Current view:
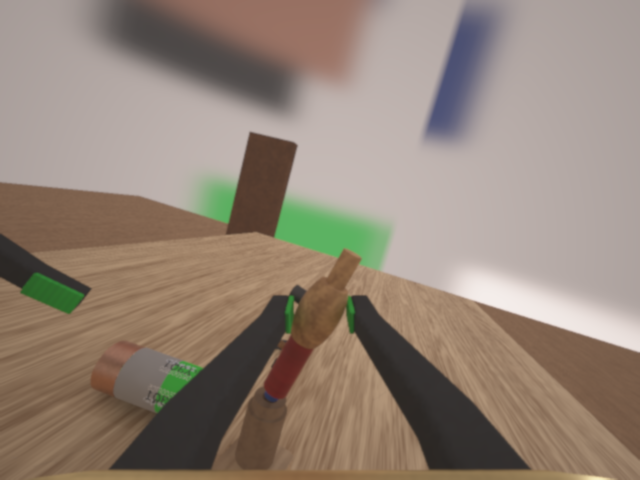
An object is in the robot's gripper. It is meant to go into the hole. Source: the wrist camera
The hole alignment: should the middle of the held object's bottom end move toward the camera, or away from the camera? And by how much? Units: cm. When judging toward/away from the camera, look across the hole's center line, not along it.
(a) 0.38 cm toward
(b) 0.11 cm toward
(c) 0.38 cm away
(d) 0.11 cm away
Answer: c
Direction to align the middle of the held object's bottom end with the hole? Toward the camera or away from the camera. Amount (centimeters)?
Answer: away, 0.38 cm
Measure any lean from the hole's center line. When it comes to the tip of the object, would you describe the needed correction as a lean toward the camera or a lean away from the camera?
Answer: Toward
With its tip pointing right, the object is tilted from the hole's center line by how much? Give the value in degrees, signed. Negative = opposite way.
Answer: -13
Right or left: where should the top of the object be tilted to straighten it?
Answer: left
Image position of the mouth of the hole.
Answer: [270, 396]
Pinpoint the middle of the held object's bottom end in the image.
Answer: [271, 395]
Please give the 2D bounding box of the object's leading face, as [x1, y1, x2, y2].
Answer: [264, 389, 277, 402]
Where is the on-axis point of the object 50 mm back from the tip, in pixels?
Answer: [317, 315]
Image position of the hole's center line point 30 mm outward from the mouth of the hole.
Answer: [284, 345]
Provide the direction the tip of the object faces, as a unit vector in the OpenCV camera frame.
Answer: [-0.48, 0.87, 0.15]
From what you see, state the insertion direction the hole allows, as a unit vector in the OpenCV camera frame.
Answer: [-0.26, 0.96, 0.13]
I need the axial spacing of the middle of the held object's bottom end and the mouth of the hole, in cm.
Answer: 0.34 cm
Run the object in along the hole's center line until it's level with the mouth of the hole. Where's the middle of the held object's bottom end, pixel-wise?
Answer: [269, 401]
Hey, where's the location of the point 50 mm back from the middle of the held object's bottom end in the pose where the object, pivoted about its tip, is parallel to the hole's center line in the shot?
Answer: [295, 306]
